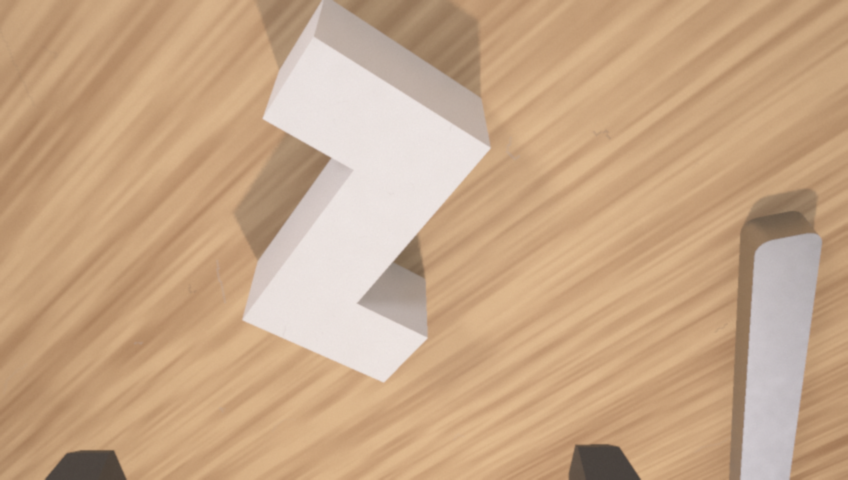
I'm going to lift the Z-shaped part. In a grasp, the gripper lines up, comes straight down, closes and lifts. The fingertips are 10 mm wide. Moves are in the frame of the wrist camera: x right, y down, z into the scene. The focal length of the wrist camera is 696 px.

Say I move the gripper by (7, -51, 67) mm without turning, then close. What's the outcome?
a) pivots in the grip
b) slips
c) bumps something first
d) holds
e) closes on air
e
